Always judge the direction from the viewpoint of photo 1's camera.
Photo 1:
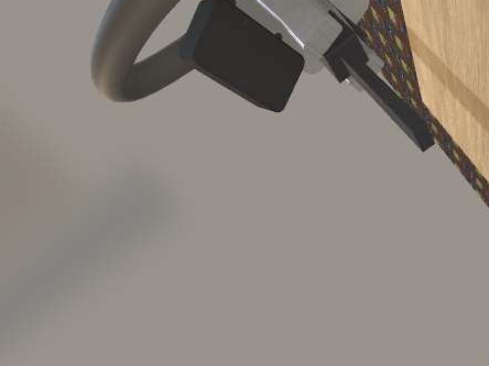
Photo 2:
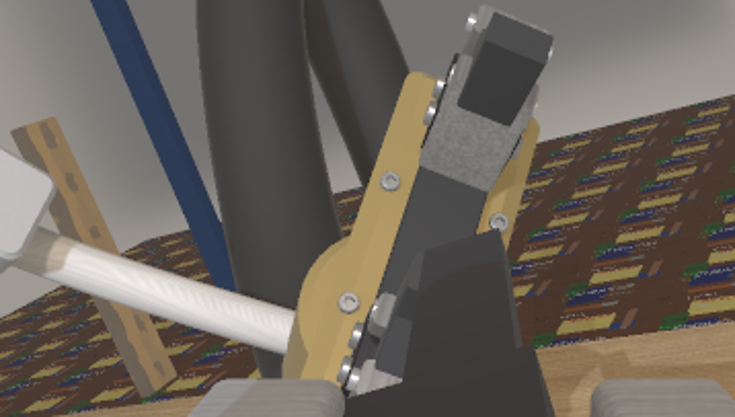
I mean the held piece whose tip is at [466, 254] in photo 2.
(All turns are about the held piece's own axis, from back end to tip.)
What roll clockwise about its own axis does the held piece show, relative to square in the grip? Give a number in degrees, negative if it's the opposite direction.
17
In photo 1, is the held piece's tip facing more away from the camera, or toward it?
toward
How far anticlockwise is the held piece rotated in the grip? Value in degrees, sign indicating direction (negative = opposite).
-17
